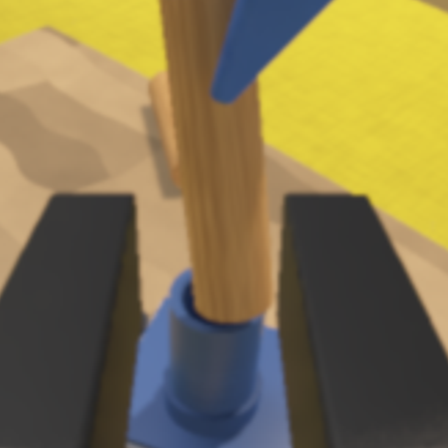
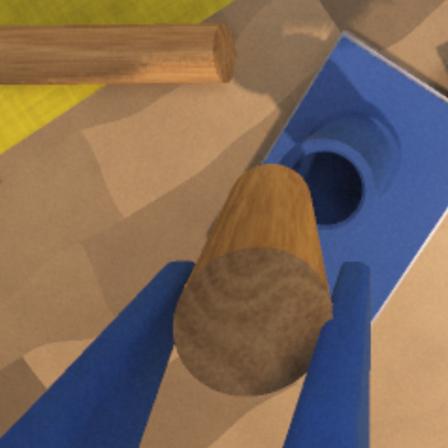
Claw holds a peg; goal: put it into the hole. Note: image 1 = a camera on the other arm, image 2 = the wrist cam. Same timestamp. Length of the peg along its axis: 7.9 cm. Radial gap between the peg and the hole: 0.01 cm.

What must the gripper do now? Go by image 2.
Swing the peg's rear end 16° left and 4° down in the image, pivoting on its tip. Move the peg 11 mm right and 1 mm up in the image. Then push it straight in.
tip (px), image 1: [234, 300]
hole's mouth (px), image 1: [218, 296]
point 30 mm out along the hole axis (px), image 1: [223, 214]
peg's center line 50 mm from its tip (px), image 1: [216, 115]
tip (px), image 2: [270, 203]
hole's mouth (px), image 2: [323, 189]
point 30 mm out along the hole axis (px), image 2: [292, 223]
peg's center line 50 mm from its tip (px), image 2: [263, 259]
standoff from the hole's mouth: 10 mm
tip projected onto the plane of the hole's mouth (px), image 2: [281, 193]
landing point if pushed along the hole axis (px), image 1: [232, 325]

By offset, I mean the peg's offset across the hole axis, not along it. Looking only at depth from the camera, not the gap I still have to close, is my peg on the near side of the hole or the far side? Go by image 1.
It's on the near side.

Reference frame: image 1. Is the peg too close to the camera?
Yes.
